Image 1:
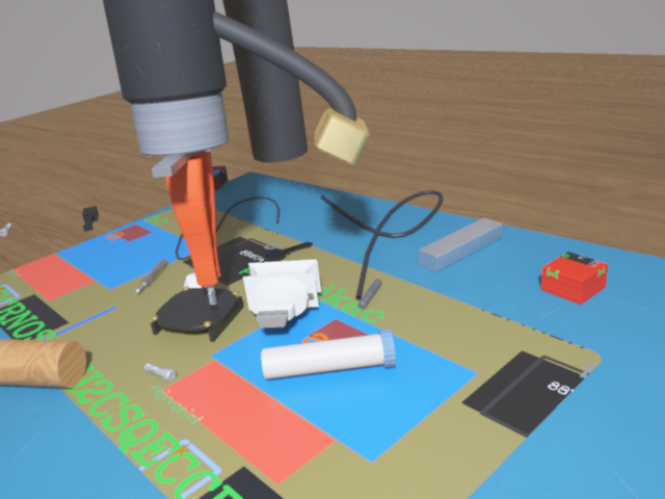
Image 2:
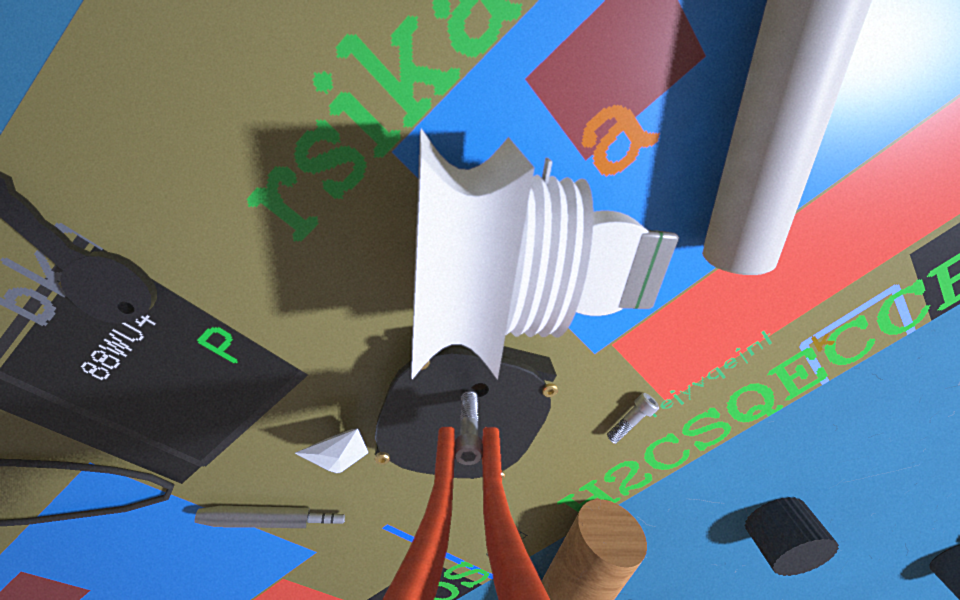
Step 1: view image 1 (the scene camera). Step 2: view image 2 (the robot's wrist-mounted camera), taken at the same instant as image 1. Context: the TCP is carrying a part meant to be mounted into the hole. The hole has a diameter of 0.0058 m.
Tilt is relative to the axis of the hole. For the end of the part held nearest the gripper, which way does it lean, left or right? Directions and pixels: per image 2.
left
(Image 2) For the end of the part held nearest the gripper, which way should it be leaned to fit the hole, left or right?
right
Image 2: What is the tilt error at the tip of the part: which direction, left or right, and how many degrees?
Right, 6°
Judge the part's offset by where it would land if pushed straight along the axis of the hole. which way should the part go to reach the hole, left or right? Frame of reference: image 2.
right
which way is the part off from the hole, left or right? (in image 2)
left
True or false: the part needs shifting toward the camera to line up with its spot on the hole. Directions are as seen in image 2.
True
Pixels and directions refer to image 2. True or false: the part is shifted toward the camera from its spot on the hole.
False
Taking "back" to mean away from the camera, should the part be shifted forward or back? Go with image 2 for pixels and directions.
forward
